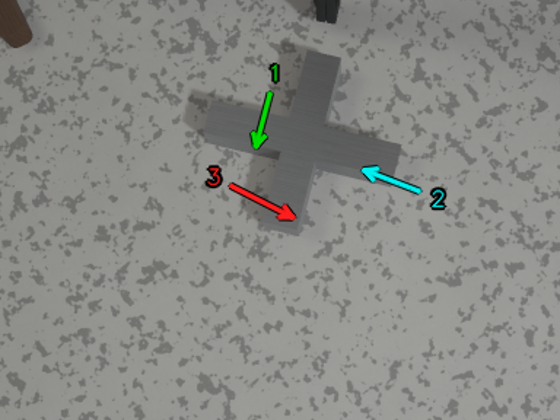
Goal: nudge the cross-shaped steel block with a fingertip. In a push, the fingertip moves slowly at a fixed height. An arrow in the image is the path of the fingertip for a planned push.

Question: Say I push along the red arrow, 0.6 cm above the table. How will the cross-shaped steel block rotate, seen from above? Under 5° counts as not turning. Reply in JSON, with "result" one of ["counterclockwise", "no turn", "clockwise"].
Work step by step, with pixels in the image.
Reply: The push goes from (231, 186) to (292, 217).
In the image, it goes mostly right.
The center of mass is at (303, 144).
The push's line passes below the center of mass.
Pushing right, below the center of mass, turns it counterclockwise.
Answer: {"result": "counterclockwise"}
